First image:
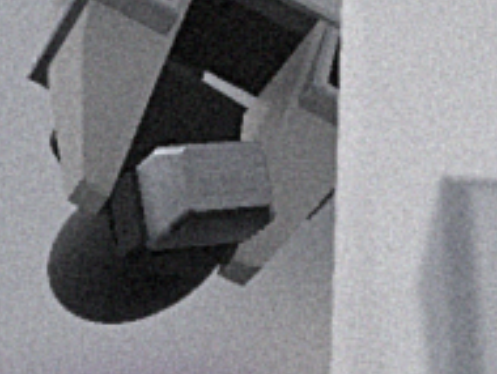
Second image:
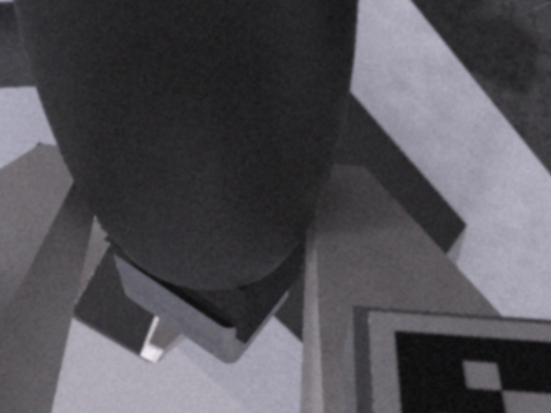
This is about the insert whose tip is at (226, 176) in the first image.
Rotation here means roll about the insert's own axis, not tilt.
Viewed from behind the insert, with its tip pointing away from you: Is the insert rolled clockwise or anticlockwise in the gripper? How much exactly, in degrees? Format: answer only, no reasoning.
Clockwise, 31.7°
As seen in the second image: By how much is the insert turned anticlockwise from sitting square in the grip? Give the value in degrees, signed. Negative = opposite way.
-31.7
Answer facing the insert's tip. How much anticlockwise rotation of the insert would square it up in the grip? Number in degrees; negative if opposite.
-31.7
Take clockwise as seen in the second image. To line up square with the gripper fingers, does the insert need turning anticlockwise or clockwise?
Anticlockwise
